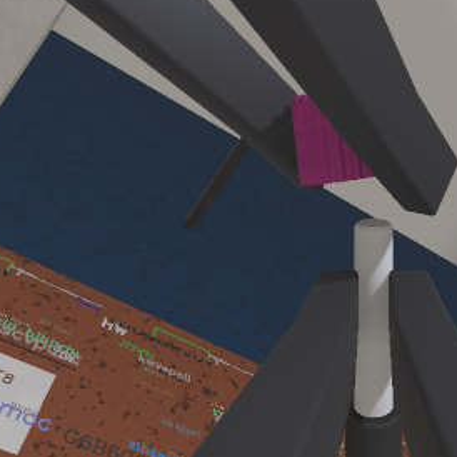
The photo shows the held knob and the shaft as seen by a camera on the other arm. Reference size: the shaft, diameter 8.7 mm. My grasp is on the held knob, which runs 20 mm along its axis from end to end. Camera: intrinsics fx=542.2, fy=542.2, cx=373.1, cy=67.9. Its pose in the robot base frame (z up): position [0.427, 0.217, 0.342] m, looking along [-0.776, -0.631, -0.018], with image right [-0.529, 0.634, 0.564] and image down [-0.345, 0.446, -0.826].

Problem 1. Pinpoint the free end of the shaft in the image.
(373, 222)
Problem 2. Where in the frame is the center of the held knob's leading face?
(358, 176)
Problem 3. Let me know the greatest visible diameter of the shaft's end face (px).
32 px
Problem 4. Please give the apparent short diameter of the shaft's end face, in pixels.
8 px
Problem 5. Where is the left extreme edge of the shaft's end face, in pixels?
(357, 222)
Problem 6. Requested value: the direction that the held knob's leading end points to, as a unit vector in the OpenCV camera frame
[0.14, 0.98, -0.15]
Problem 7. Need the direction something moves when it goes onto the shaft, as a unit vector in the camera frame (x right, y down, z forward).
[0.00, 1.00, -0.03]
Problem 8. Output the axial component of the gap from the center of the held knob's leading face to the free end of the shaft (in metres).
0.010 m
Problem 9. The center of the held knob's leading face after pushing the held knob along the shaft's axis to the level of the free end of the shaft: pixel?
(358, 221)
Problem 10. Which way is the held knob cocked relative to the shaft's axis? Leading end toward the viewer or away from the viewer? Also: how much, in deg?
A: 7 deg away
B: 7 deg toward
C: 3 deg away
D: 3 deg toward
B
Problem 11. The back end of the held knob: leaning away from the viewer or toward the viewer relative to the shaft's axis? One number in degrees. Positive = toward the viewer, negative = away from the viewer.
-7
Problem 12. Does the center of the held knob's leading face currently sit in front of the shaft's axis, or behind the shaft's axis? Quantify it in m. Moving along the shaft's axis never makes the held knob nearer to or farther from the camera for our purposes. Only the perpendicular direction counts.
behind, 0.001 m
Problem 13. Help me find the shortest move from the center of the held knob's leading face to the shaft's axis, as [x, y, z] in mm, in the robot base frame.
[-0.8, 3.1, 2.0]
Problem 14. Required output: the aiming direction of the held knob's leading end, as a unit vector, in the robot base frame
[-0.30, 0.62, -0.72]
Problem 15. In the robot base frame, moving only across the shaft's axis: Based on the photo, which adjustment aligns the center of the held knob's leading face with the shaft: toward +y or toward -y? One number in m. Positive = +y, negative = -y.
0.003
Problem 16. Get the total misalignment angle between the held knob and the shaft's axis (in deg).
11 deg
